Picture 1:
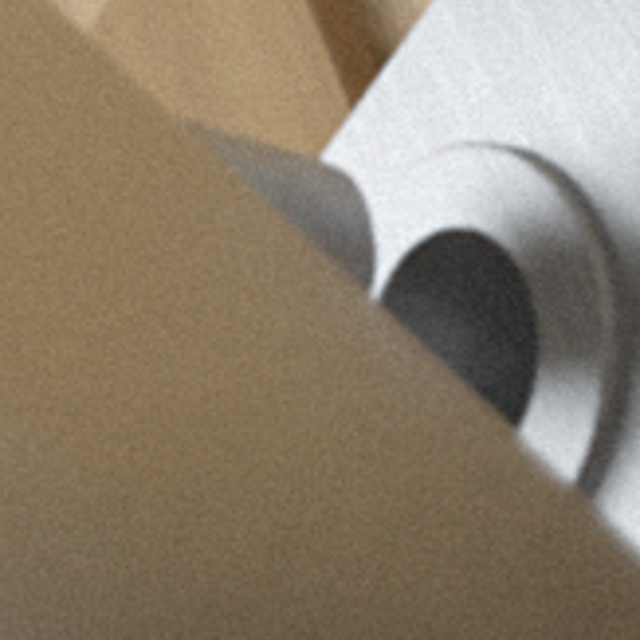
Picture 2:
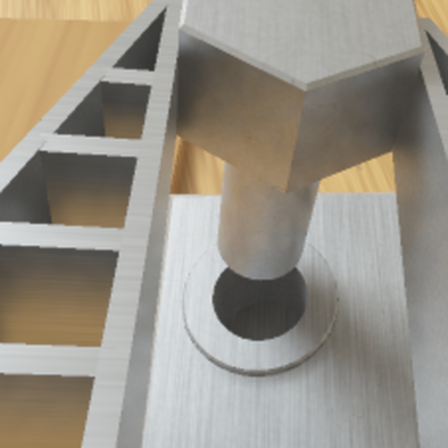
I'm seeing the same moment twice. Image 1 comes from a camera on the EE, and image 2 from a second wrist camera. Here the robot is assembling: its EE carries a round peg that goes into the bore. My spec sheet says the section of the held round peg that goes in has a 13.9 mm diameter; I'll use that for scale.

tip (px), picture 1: [317, 279]
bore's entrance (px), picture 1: [444, 356]
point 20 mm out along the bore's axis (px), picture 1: [133, 320]
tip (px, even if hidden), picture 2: [259, 247]
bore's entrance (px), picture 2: [260, 295]
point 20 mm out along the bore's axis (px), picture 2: [253, 228]
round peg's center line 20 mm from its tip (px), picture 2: [272, 169]
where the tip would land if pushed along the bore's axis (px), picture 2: [261, 268]
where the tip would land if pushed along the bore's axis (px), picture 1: [416, 291]
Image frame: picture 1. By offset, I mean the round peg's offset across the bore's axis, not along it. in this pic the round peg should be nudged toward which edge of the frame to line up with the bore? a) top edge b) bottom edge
b
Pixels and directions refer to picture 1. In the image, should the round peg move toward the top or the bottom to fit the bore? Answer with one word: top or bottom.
bottom
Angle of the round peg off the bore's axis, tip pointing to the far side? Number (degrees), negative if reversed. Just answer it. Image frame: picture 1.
5
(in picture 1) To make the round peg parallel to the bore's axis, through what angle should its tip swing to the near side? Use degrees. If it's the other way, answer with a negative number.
5
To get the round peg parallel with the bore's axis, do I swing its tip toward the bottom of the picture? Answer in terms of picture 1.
no
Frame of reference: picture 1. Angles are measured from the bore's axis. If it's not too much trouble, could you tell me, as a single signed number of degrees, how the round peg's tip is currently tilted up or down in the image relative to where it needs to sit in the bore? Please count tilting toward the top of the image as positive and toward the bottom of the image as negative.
-7°
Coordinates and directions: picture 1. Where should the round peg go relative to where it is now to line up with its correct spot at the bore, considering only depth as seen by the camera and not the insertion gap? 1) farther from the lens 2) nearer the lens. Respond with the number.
2
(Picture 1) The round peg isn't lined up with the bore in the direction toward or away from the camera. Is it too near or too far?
Too far
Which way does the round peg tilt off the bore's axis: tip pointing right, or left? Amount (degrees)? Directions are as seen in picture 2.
8 degrees left
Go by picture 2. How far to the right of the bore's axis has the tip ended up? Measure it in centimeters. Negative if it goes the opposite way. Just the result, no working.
0.06
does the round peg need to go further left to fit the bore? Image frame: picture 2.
yes
